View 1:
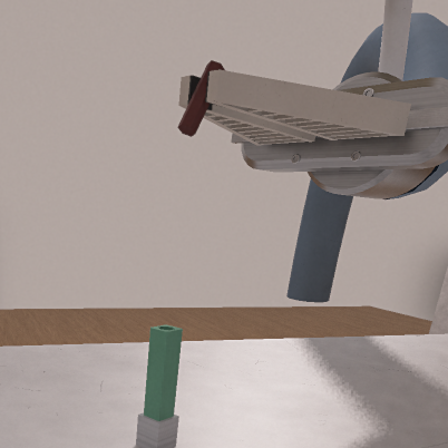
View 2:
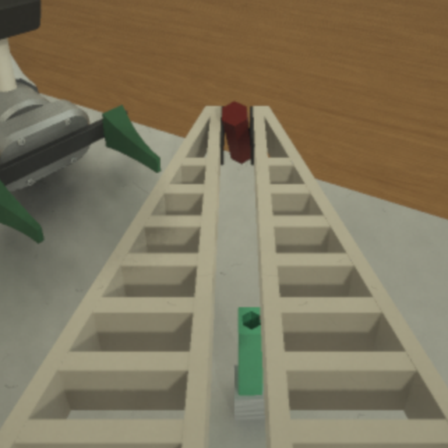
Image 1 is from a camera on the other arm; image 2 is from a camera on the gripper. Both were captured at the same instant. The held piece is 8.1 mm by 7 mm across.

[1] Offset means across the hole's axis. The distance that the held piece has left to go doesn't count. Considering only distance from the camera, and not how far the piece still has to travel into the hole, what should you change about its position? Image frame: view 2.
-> Move it closer to the camera

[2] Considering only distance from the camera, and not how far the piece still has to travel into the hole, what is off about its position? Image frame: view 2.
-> It is too far from the camera

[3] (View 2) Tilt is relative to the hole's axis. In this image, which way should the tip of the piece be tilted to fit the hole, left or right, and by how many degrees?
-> Left, 3.9 degrees

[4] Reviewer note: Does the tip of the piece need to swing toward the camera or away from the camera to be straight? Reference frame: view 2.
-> The tip needs to swing 27.3° toward the camera.

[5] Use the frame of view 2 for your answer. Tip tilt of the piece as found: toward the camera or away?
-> As found, the tip is tilted 27.3° away from the camera.

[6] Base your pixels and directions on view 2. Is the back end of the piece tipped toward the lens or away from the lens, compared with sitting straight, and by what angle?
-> Toward the lens, 27.3°

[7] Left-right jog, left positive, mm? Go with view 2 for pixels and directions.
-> -4.5 mm
